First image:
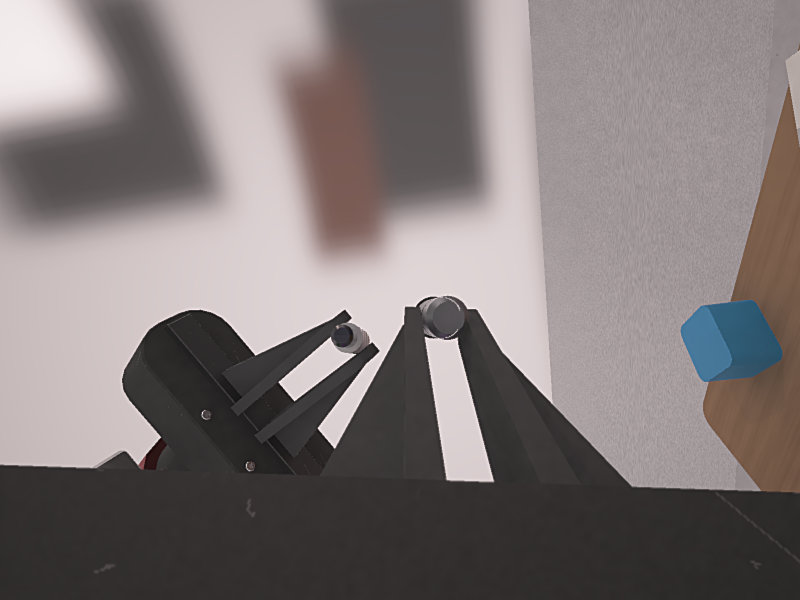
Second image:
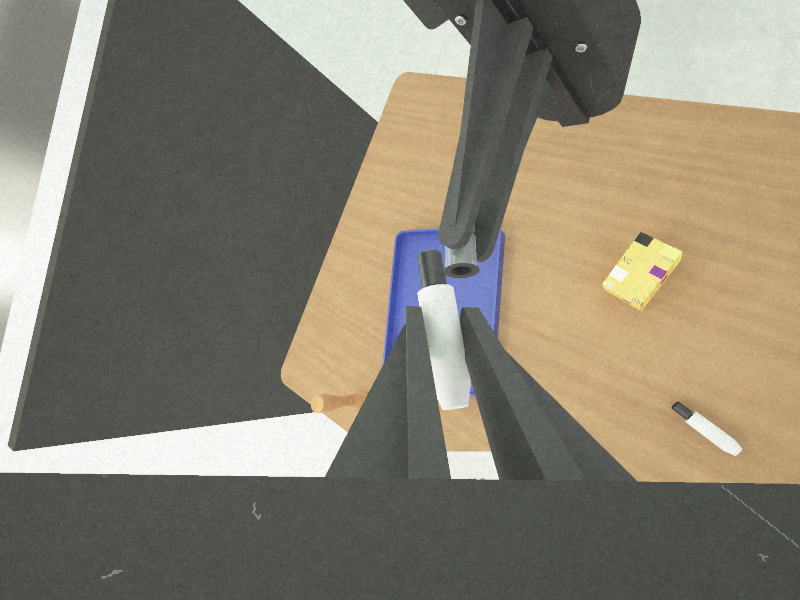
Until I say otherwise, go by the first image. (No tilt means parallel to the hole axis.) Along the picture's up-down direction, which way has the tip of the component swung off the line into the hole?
Upward
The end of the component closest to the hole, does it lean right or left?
It leans left.
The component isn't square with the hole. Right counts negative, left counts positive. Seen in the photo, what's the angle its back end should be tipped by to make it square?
6°
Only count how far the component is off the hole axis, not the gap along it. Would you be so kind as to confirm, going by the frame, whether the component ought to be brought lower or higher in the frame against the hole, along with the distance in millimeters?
Higher, 6.4 mm
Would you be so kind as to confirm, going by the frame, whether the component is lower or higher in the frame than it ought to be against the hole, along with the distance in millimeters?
Lower, 6.4 mm
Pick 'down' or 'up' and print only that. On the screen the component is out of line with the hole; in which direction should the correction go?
up
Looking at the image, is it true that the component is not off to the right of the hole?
Yes
